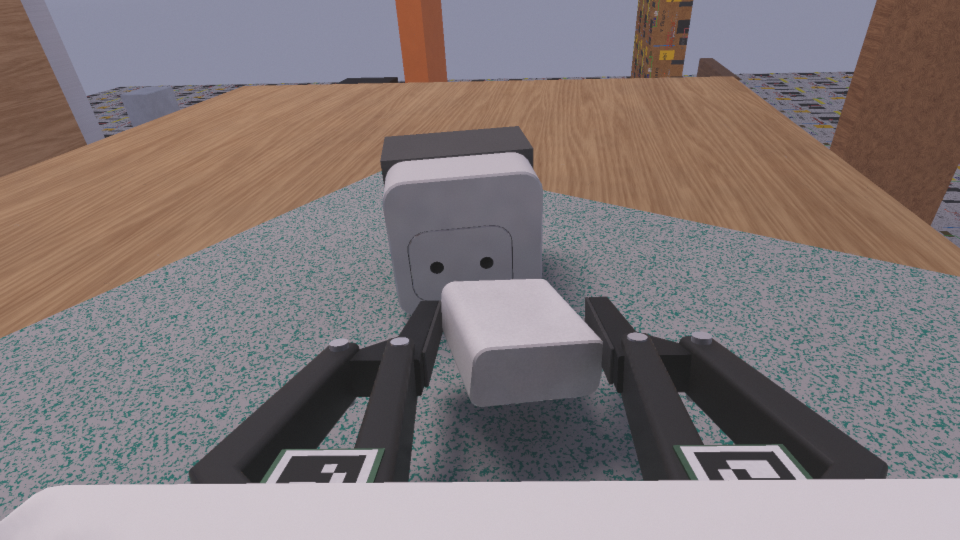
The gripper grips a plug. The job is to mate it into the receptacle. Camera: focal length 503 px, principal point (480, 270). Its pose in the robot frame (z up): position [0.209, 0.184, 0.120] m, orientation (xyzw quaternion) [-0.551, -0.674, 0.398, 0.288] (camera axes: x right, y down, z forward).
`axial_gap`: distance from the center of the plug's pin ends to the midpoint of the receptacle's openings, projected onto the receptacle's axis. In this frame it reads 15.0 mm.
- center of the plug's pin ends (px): (482, 284)
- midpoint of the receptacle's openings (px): (461, 265)
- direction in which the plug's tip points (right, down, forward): [-0.26, -0.39, 0.88]
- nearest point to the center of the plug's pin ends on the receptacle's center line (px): (465, 286)
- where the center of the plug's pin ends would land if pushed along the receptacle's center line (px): (478, 263)

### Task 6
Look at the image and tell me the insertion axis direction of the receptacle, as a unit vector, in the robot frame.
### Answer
[-0.94, -0.33, 0.00]

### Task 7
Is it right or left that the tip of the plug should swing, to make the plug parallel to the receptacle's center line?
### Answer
right

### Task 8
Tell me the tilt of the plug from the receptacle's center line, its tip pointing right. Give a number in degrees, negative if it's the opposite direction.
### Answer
-10

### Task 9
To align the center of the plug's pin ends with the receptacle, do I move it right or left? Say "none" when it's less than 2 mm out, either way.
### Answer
left

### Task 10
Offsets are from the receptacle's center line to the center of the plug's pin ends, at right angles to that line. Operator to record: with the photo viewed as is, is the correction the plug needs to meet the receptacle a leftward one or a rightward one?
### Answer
Leftward

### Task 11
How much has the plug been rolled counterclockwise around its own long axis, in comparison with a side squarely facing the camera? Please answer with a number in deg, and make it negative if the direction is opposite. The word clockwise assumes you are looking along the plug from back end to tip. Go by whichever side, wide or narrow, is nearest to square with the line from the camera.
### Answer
-34

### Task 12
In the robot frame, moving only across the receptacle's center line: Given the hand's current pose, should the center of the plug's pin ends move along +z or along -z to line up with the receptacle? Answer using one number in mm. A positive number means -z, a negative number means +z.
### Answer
0.3

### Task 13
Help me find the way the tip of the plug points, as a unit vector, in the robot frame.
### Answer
[-0.87, -0.48, -0.11]

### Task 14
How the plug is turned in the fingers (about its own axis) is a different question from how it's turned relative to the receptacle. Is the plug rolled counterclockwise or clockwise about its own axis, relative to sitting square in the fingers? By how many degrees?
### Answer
8° clockwise

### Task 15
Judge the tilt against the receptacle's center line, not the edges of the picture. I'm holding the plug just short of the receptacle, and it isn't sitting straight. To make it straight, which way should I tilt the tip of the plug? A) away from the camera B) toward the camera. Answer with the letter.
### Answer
B

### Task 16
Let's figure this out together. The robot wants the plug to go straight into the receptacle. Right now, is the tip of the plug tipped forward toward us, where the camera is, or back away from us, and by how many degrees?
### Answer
Back away from us, 5 degrees.

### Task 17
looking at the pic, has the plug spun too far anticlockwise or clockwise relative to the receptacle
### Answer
clockwise

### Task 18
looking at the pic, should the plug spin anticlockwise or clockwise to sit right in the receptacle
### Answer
anticlockwise
